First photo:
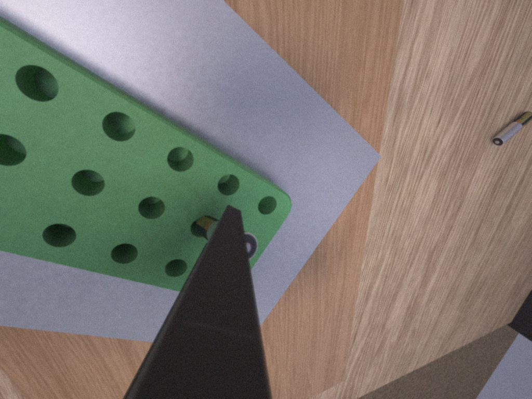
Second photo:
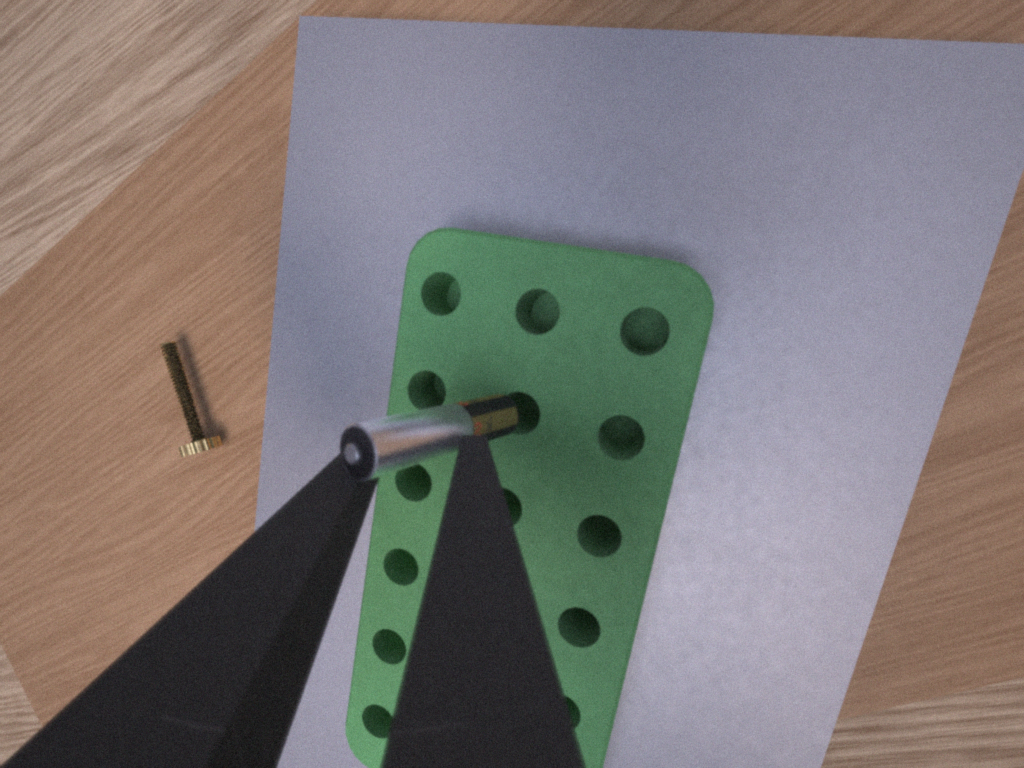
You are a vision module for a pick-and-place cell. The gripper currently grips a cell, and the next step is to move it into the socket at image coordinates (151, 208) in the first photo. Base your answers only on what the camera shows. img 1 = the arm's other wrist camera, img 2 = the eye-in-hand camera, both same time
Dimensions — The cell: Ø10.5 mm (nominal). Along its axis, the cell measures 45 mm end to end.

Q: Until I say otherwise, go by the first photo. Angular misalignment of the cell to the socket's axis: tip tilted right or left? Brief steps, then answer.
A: Tip at (205, 225)
10 mm back along its center line: (212, 229)
If it were straight, that would be at (210, 236)
The difference has a component of 3.8 px right
At about 2.22 px/mm, that's 3.8 / 2.22 = 1.7 mm
Its back end leans asin(1.7 / 10) = 10° that way, so its tip points left
Answer: Left
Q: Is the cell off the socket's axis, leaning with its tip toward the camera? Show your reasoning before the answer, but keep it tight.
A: Tip at (205, 225)
10 mm back along its center line: (212, 229)
If it were straight, that would be at (210, 236)
The difference has a component of 5.1 px toward the camera
At about 1.84 px/mm, that's 5.1 / 1.84 = 2.8 mm
Its back end leans asin(2.8 / 10) = 16° that way, so its tip points away from the camera
Answer: No
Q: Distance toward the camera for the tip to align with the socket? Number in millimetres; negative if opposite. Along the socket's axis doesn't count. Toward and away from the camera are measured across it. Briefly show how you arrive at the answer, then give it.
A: The first photo: tip at (205, 225), socket at (151, 208)
The second photo: tip at (502, 414), socket at (501, 507)
Let g be the gap along the axis, d the offset away from the first photo's camera, and s the offset to the right in the first photo
s ≈ 21.4 mm
In the first photo it looks 10.6 mm out along the axis: 0.42 g + 0.89 d - 0.18 s = 10.6
In the second photo it looks -17.4 mm out along the axis: 0.46 g - 0.82 d - 0.33 s = -17.4
Solving: g = 3.5 mm, d = 14.6 mm
Answer: 14.6
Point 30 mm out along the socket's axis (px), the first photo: (154, 243)
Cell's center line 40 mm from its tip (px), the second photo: (374, 448)
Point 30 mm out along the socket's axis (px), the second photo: (458, 560)
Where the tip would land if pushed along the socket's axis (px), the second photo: (506, 411)
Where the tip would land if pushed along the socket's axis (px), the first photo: (204, 222)
